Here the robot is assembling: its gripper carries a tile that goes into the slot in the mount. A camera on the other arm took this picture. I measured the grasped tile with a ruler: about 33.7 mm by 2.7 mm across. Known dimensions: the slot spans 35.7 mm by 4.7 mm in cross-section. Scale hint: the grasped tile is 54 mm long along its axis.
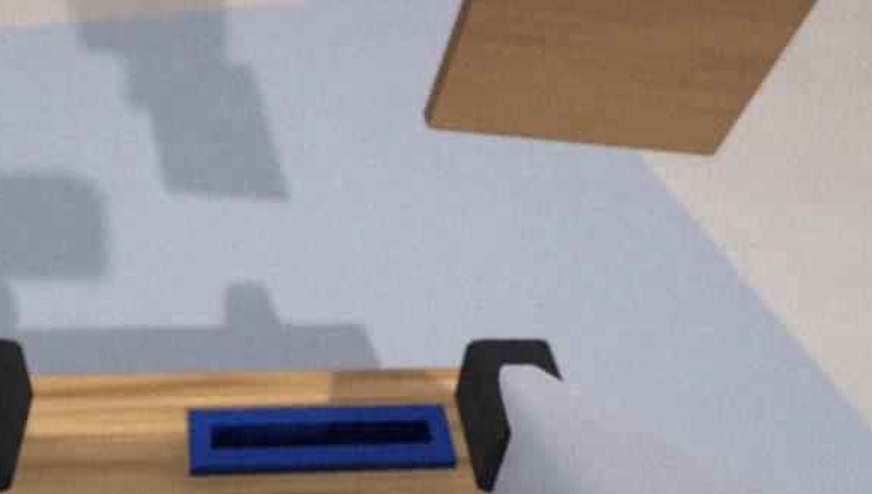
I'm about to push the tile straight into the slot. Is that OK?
Not yet. Tilt the tile's rear end 5 degrees left and 5 degrees toward the camera, pivoting on its bottom. Move the tile 19 mm left and 9 mm toward the camera. Then guide it straight in.
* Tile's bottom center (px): [570, 136]
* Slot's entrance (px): [321, 434]
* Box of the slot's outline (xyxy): [210, 419, 433, 449]
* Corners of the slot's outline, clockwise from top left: [210, 424], [427, 419], [433, 443], [211, 449]
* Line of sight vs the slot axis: 35 degrees
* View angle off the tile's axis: 62 degrees
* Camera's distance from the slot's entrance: 13.8 cm
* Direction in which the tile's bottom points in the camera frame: [-0.15, 0.66, 0.74]
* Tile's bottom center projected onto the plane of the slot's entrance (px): [450, 428]
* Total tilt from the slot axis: 7 degrees
